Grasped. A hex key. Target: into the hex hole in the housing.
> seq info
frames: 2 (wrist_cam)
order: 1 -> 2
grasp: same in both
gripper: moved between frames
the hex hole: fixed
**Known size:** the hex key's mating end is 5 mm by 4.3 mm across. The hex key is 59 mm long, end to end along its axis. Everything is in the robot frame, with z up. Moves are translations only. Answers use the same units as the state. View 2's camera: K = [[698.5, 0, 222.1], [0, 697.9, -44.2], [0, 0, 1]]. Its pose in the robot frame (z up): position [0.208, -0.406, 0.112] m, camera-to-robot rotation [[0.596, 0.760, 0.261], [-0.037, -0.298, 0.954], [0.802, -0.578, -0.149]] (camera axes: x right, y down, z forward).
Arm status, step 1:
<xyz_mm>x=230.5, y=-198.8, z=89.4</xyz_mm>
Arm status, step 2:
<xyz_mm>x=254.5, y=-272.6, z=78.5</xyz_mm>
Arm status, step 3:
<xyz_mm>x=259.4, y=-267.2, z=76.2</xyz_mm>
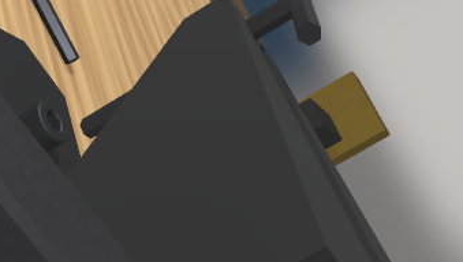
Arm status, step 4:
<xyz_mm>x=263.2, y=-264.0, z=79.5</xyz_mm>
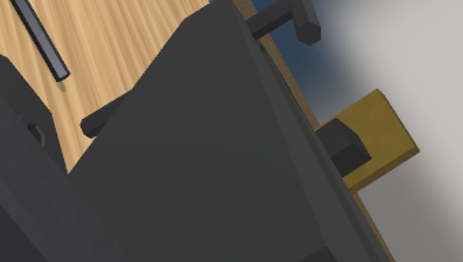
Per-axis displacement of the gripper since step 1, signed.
x=32.7, y=-65.2, z=-9.9
